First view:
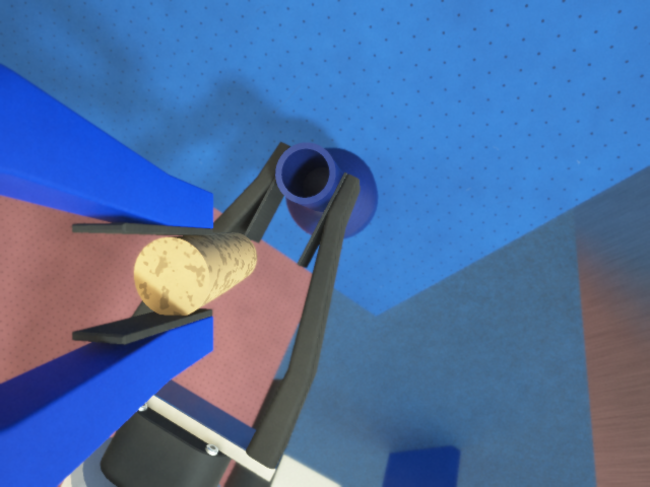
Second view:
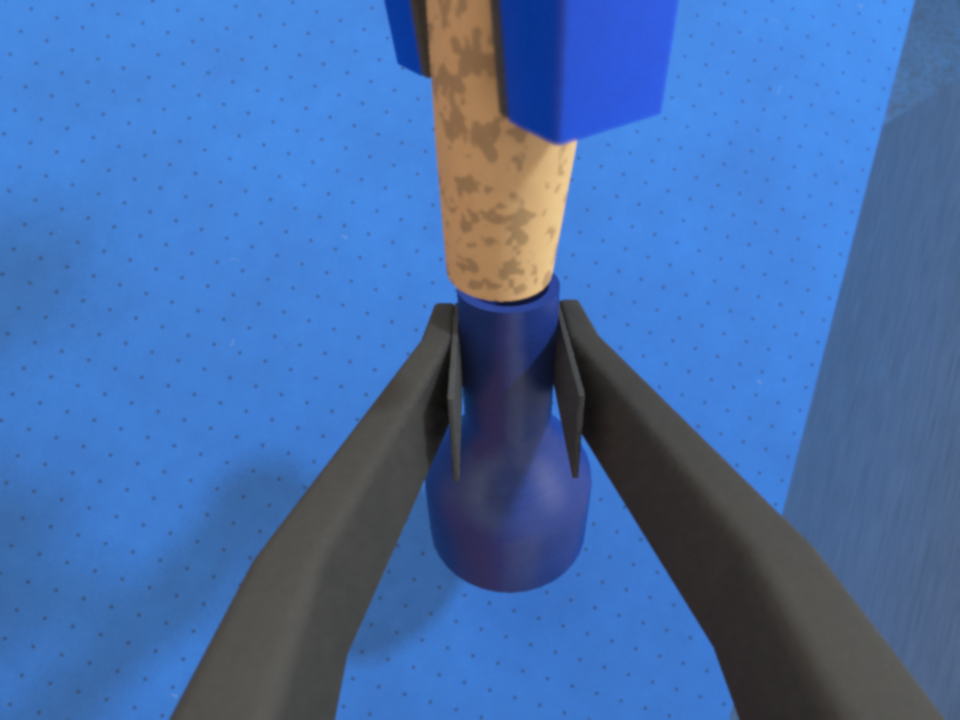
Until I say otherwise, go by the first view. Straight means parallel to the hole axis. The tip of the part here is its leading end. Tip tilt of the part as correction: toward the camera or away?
As correction, the tip should be tilted 2° toward the camera.

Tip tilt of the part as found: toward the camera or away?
As found, the tip is tilted 2° away from the camera.

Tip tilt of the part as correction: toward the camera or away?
As correction, the tip should be tilted 2° toward the camera.

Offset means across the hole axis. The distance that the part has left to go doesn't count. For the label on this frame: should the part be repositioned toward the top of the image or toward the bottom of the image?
Top

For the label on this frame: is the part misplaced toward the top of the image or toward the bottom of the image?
Bottom

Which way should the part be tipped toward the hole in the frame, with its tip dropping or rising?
dropping

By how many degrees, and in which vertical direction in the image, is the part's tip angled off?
5° up

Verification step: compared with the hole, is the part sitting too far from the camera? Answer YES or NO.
YES

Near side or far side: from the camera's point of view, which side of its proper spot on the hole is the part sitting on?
Far side

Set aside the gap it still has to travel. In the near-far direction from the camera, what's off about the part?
It's too far from the camera.
